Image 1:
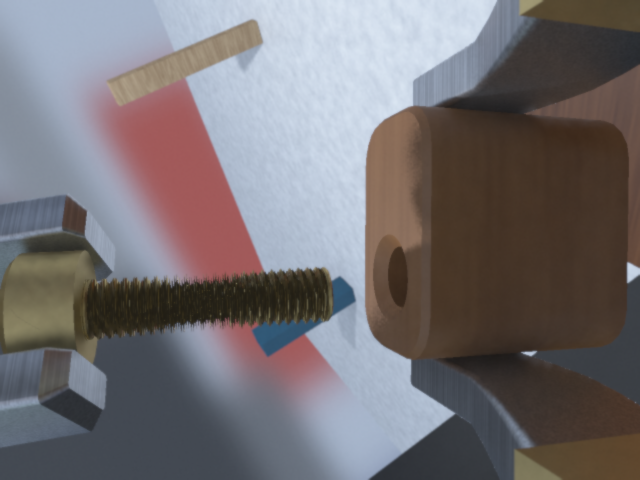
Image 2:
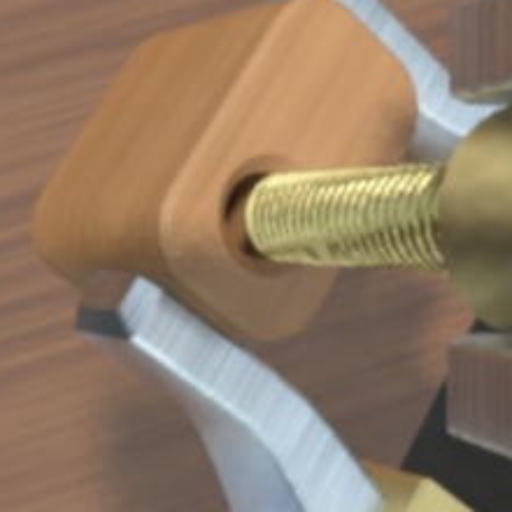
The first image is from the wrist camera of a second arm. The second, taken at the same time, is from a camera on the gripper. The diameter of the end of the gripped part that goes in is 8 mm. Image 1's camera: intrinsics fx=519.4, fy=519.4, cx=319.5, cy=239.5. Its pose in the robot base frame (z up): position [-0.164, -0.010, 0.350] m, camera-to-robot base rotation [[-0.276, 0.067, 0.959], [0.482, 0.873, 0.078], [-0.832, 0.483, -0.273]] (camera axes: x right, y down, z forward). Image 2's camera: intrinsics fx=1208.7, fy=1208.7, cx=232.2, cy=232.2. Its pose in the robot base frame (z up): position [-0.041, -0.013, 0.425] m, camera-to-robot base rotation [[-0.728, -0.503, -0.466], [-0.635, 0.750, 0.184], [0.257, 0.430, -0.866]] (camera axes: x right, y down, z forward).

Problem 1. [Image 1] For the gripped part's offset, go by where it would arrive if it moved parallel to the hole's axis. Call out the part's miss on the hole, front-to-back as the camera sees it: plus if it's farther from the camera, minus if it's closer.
+4 mm
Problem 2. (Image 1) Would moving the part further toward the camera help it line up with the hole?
Yes
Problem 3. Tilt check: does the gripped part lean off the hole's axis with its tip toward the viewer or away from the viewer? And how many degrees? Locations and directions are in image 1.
Toward, 3°
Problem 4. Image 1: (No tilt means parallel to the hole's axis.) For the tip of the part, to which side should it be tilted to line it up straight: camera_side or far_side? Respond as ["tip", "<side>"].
["tip", "far_side"]
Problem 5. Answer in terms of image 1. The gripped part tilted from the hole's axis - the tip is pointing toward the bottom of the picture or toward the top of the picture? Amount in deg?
Up, 2°
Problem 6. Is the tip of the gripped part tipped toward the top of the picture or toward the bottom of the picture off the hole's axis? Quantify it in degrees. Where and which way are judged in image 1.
Up, 2°
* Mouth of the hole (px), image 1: (389, 276)
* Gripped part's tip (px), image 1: (326, 293)
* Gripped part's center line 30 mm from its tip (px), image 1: (100, 308)
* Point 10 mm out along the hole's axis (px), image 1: (320, 278)
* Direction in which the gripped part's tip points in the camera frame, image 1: [0.97, -0.04, 0.23]
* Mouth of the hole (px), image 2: (271, 215)
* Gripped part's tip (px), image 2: (282, 216)
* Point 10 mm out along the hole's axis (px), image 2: (334, 215)
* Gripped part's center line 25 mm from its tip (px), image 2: (464, 218)
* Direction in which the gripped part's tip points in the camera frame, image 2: [-0.48, -0.02, 0.88]
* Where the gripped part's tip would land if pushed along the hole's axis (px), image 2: (233, 216)
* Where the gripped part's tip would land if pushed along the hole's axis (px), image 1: (379, 292)
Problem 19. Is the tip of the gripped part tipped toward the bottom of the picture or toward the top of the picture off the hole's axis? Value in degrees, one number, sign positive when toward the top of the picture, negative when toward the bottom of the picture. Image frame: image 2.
0
